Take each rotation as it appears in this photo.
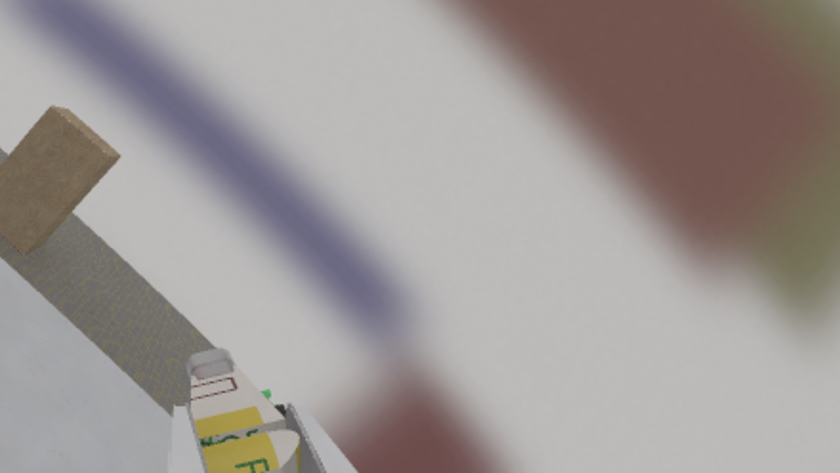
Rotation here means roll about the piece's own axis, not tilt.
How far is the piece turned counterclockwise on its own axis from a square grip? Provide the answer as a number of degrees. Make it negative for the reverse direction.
16
